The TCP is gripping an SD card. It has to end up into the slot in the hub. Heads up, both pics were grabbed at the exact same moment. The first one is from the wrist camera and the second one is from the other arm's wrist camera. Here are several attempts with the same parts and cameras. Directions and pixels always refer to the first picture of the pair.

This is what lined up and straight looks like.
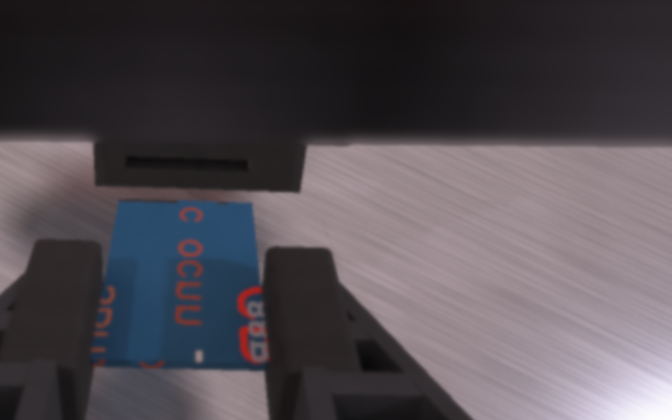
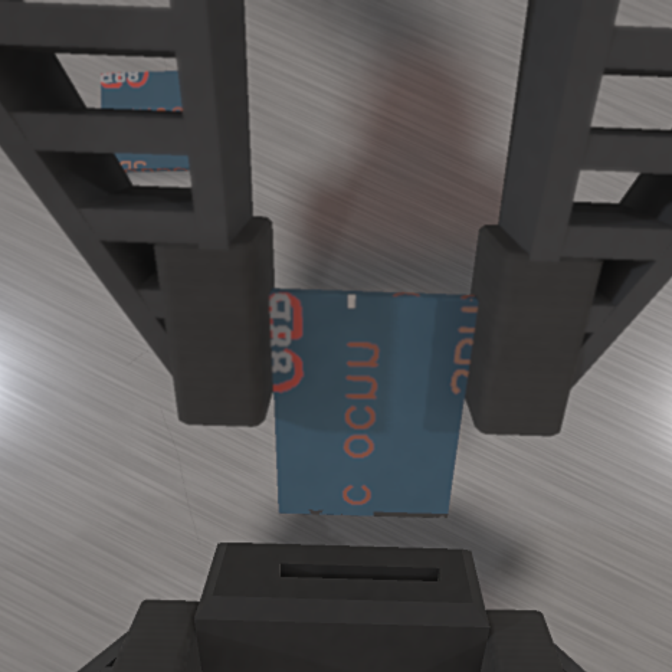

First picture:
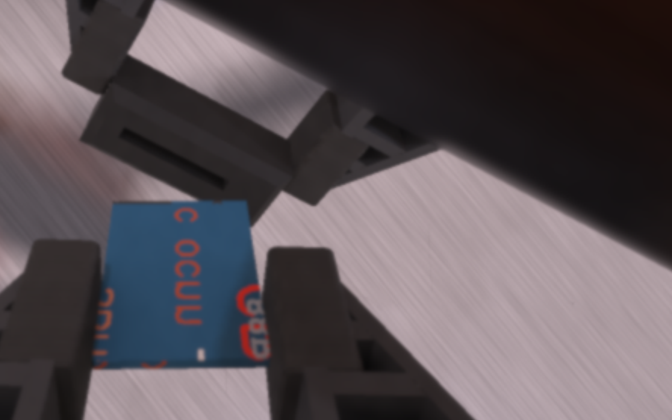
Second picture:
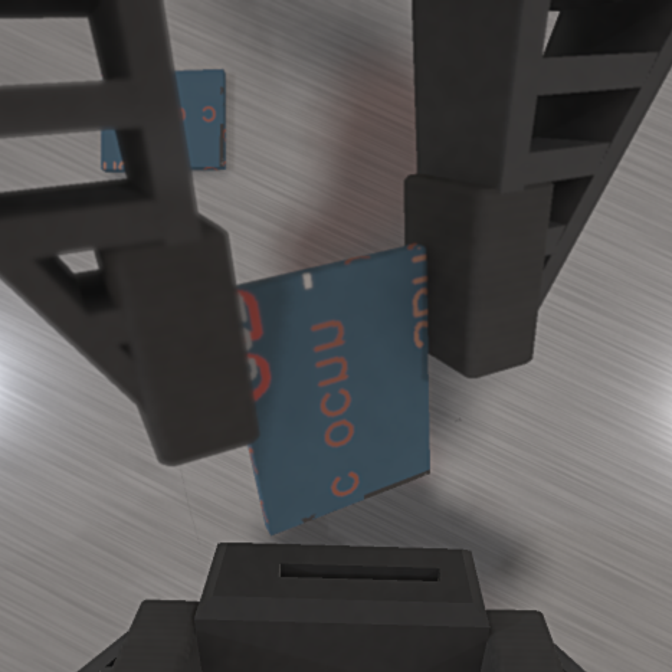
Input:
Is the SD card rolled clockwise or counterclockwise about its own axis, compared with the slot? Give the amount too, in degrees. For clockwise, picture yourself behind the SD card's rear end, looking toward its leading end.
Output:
counterclockwise, 27 deg
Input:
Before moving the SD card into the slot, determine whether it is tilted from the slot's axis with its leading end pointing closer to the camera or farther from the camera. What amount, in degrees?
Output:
0 deg
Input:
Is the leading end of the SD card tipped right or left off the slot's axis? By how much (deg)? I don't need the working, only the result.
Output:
left, 7 deg
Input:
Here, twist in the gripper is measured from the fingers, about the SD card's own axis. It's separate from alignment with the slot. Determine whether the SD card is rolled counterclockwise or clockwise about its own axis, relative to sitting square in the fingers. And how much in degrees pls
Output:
0 deg
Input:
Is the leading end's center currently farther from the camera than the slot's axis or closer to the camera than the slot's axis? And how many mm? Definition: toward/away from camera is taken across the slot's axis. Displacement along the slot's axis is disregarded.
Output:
closer, 2.1 mm

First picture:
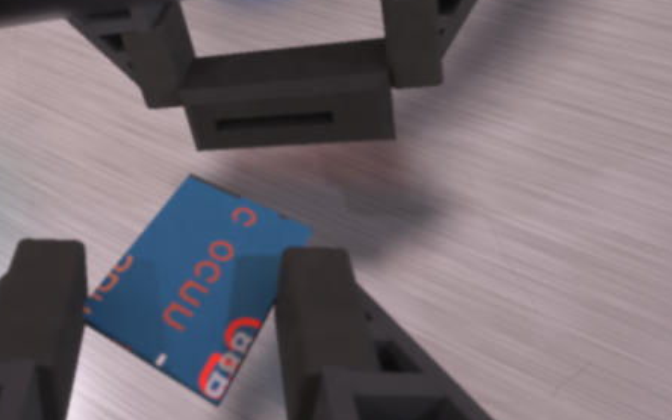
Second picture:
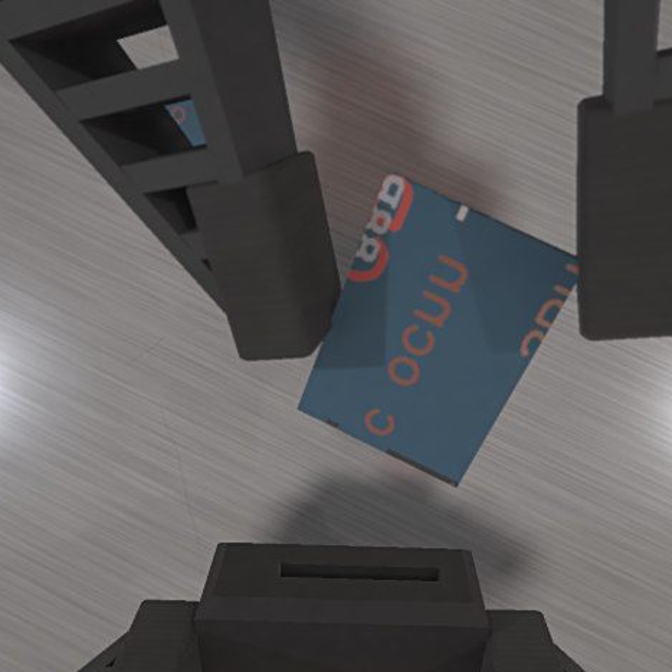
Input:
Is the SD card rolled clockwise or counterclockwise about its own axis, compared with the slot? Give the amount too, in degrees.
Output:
clockwise, 16 deg
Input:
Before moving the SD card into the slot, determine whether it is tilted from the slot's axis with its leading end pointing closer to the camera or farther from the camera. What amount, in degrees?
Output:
closer, 7 deg
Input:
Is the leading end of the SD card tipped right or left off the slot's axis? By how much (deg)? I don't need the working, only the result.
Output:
right, 18 deg
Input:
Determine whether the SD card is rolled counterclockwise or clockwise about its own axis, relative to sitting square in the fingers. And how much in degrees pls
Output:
counterclockwise, 3 deg
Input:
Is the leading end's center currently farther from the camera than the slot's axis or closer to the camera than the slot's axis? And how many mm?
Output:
farther, 1.6 mm

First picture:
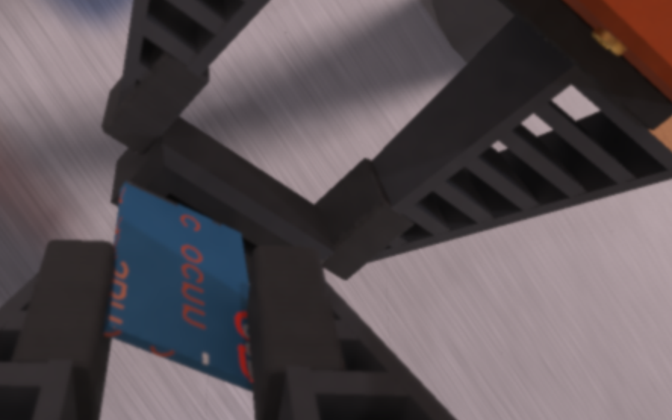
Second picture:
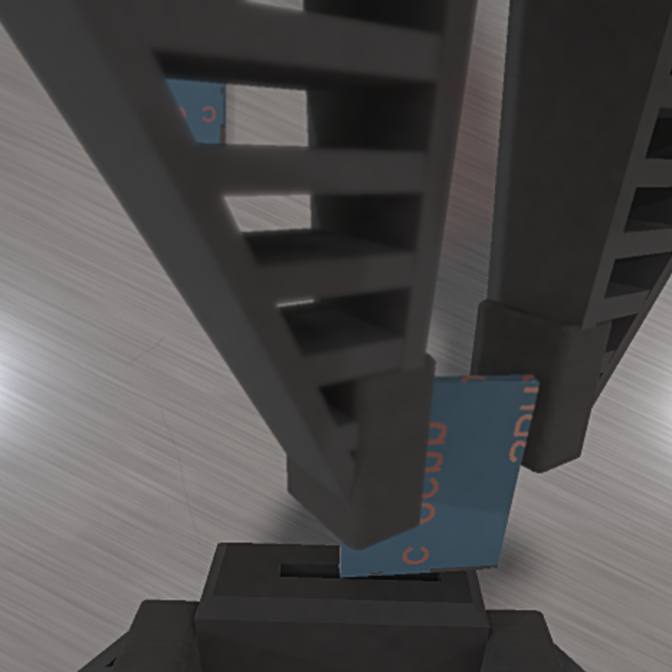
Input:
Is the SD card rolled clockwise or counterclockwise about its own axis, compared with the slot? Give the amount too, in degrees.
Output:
counterclockwise, 7 deg
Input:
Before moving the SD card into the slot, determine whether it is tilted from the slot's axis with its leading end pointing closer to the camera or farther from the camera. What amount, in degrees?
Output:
farther, 1 deg
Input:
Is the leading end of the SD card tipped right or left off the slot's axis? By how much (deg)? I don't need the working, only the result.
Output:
0 deg
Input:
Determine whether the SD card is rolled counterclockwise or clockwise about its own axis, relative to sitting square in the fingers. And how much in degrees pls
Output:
clockwise, 29 deg
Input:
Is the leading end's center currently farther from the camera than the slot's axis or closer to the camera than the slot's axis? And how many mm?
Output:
closer, 6.2 mm

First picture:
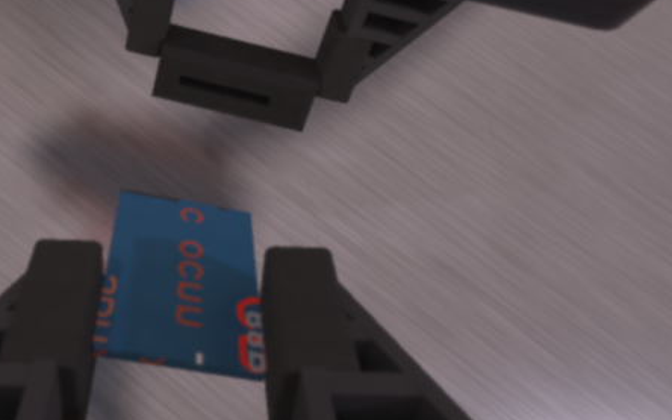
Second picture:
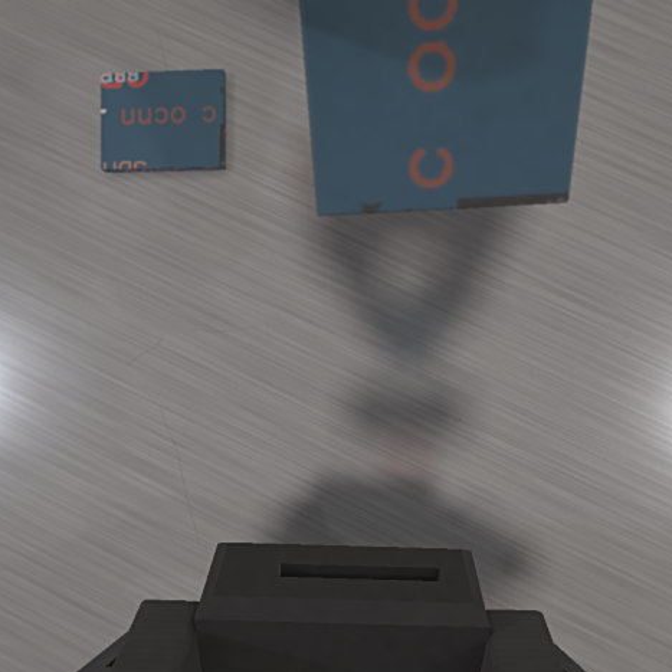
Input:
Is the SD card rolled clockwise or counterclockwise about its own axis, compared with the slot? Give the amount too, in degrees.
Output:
clockwise, 1 deg
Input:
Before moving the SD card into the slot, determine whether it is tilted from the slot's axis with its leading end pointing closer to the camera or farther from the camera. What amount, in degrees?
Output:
0 deg
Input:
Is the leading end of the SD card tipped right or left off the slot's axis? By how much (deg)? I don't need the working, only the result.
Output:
left, 5 deg
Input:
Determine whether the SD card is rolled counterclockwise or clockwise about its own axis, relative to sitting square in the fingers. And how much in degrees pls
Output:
clockwise, 11 deg
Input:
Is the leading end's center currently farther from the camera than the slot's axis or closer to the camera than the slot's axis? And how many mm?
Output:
closer, 6.9 mm
